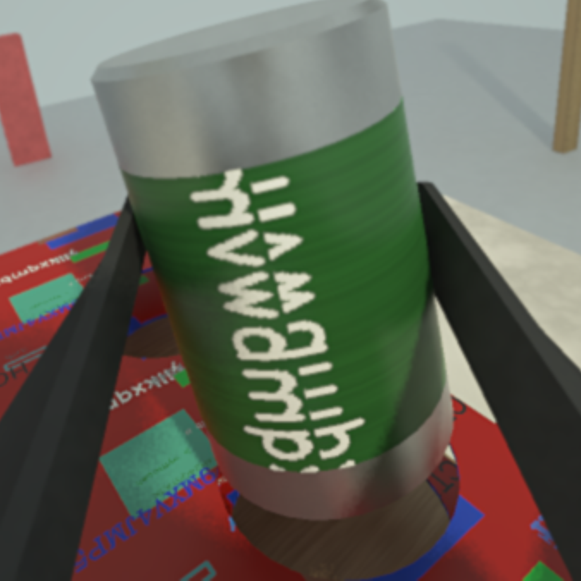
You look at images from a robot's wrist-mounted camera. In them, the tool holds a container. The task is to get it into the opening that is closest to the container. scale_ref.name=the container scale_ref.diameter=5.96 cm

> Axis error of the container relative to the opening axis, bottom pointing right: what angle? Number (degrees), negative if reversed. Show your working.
Bottom at [328, 417]
50 mm back along its center line: [285, 242]
If it were straight, that would be at [316, 245]
The difference has a component of 30.8 px left
At about 4.53 px/mm, that's 30.8 / 4.53 = 6.8 mm
Its top leans asin(6.8 / 50) = 8° that way, so its bottom points right
Answer: 8
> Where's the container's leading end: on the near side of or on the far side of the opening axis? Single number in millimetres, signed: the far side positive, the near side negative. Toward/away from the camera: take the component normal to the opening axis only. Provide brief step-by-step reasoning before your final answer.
Bottom at [328, 417], opening at [333, 457]
Gap along the axis ≈ 14.8 mm
Pushed straight in, it lands at [331, 460]
Its miss has a component of 3.0 px to the near side
Scale that way ≈ 3.26 px/mm
Offset = 3.0 / 3.26 = 0.9 mm
Answer: -0.9
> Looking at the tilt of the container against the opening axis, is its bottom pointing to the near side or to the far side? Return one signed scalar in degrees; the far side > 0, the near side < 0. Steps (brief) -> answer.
If it were straight, the container would be seen about 44° from end-on
It's seen about 48° from end-on
Its top leans 48 - 44 = 4° to the far side, so its bottom points to the near side
Answer: -4
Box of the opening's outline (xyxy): [217, 373, 459, 580]
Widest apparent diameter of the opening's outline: 243 px
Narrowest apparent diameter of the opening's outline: 204 px
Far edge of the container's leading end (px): [324, 348]
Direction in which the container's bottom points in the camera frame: [0.24, 0.92, 0.30]
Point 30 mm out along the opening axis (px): [327, 367]
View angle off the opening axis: 41°
